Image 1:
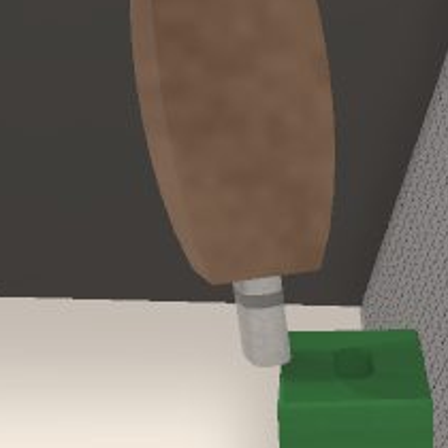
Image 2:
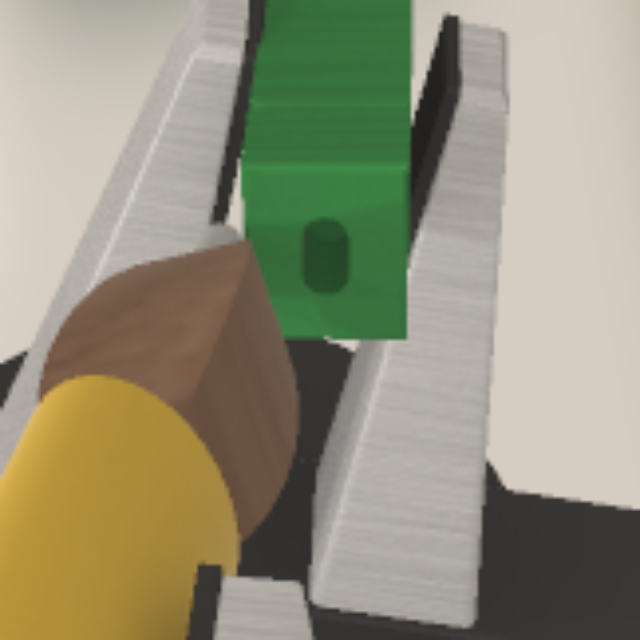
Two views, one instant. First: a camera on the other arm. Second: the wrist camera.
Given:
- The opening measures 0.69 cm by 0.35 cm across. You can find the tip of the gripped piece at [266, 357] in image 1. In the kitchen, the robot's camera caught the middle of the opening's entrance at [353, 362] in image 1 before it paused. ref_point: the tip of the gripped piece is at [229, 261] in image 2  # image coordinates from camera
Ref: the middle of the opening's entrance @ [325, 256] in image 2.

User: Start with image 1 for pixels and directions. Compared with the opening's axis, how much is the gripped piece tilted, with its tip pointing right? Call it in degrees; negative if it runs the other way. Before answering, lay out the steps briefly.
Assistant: Tip at [266, 357]
20 mm back along its center line: [234, 114]
If it were straight, that would be at [252, 118]
The difference has a component of 20.2 px left
At about 13.09 px/mm, that's 20.2 / 13.09 = 1.5 mm
Its back end leans asin(1.5 / 20) = 4° that way, so its tip points right
Answer: 4
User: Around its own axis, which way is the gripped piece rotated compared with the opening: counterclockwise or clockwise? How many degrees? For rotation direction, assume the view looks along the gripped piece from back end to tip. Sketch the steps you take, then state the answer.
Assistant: Across its tip, its midline runs from [248, 361] to [285, 354]
Matched to the opening, that would run from [247, 359] to [286, 355]
So it's rolled about 17° counterclockwise
Answer: Counterclockwise, 17 degrees
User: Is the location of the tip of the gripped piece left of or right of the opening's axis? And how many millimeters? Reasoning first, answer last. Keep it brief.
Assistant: Tip at [266, 357], opening at [353, 362]
Gap along the axis ≈ 0.7 mm
Pushed straight in, it lands at [267, 365]
Its miss has a component of 85.8 px left
Scale that way ≈ 11.83 px/mm
Offset = 85.8 / 11.83 = 7.3 mm
Answer: Left, 7.3 mm
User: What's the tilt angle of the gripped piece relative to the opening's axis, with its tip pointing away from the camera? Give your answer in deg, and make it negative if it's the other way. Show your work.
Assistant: If it were straight, the gripped piece would be seen about 67° from end-on
It's seen about 76° from end-on
Its back end leans 76 - 67 = 9° away from the camera, so its tip points toward the camera
Answer: -9
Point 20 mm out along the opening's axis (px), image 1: [347, 127]
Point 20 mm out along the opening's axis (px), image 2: [312, 420]
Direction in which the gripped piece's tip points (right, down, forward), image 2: [0.16, -0.48, 0.86]
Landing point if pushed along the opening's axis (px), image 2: [229, 256]
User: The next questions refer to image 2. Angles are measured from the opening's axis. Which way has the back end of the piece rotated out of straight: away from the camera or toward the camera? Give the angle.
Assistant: Toward the camera, 8°
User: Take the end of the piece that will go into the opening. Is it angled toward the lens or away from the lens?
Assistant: Away from the lens
